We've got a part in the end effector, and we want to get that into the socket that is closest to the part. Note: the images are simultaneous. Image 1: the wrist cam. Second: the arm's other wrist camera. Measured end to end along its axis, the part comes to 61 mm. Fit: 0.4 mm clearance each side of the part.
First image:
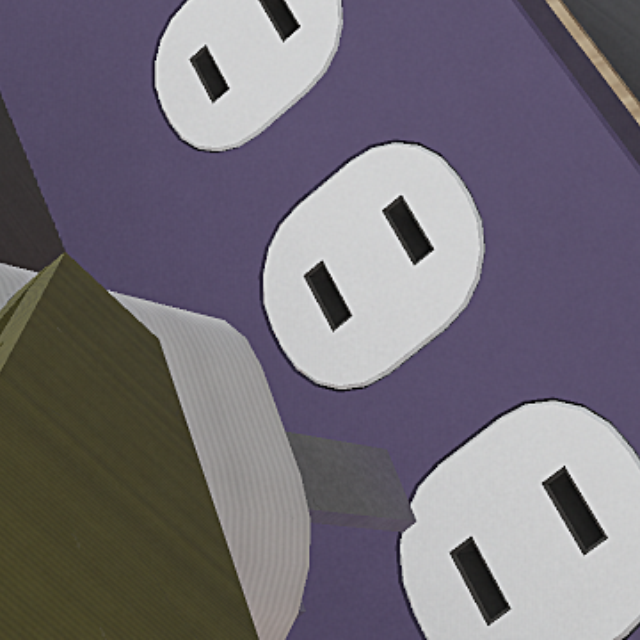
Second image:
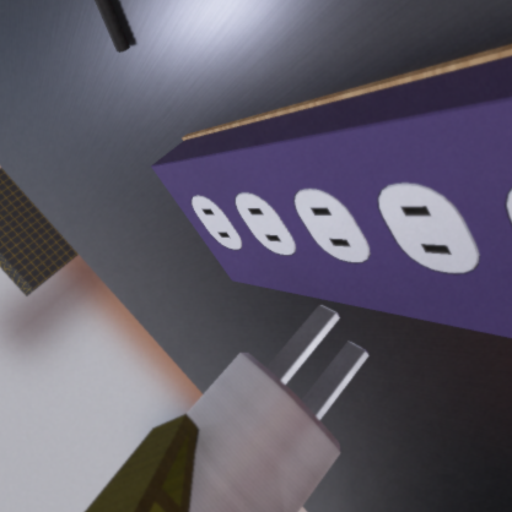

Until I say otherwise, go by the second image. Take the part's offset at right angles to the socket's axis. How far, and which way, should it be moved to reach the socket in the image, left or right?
2 mm right
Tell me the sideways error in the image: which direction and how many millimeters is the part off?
Left, 2 mm
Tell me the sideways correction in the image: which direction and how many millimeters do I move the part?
Right, 2 mm
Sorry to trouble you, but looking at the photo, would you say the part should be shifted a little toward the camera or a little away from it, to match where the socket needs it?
toward
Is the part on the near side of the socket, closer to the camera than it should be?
No
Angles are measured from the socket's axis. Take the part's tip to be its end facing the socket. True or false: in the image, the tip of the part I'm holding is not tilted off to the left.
True
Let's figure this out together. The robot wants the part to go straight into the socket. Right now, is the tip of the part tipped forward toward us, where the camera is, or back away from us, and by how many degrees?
Forward toward us, 11 degrees.
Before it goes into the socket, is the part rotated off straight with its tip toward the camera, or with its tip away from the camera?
It's rotated with its tip toward the camera.
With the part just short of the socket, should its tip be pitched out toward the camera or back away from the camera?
Back away from the camera
